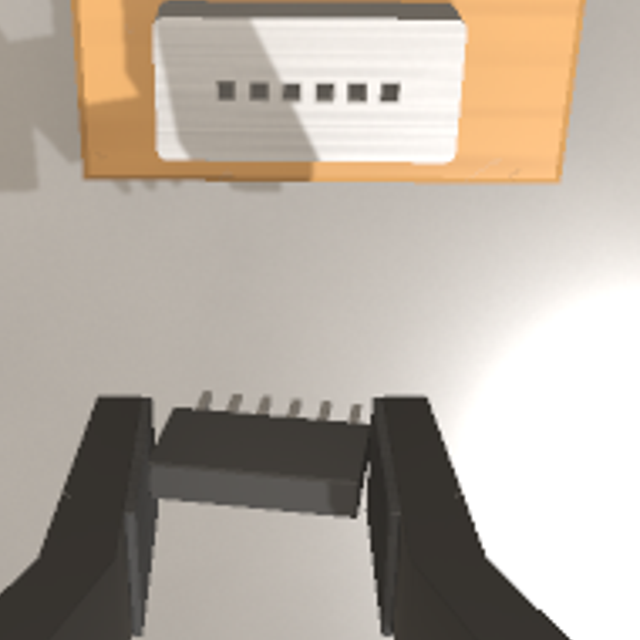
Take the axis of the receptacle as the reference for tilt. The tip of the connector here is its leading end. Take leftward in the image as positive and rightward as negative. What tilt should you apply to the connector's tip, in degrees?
10°
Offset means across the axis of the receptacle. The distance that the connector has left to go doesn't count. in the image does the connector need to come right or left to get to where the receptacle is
right
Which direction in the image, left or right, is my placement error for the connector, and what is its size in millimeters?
Left, 5 mm
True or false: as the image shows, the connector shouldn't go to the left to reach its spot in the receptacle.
True
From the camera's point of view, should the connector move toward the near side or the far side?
Toward the near side.
